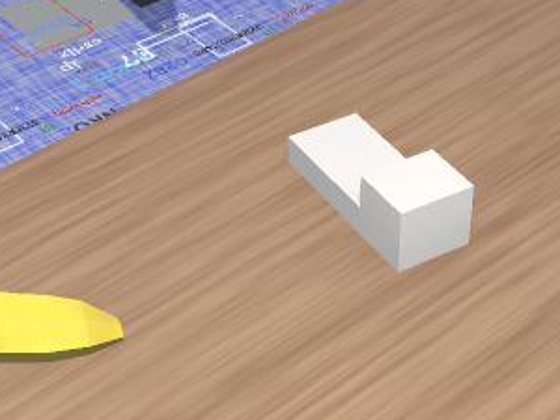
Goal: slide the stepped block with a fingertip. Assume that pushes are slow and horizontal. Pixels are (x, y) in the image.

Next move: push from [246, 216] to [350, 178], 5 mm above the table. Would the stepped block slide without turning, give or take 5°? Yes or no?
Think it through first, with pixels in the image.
In the image, it goes mostly right.
The center of mass is at [387, 190]. Projected to the push's height, it's at [386, 204].
The push's line passes above the center of mass.
Pushing right, above the center of mass, turns it clockwise.
Answer: No
